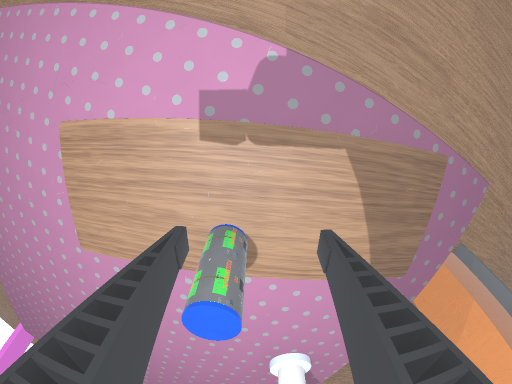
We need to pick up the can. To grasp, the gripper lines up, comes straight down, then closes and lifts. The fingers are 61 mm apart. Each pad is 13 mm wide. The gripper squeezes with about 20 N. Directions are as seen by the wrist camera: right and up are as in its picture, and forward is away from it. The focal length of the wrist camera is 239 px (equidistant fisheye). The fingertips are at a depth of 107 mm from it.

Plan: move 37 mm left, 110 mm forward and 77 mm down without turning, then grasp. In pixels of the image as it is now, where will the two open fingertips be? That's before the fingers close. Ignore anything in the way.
(187, 291) and (248, 295)

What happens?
It's held firmly, and lifts cleanly.

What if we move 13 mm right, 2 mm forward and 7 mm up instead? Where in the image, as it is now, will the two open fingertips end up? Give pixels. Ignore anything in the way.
(216, 222) and (344, 224)

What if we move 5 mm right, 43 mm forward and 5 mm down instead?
(213, 233) and (308, 235)
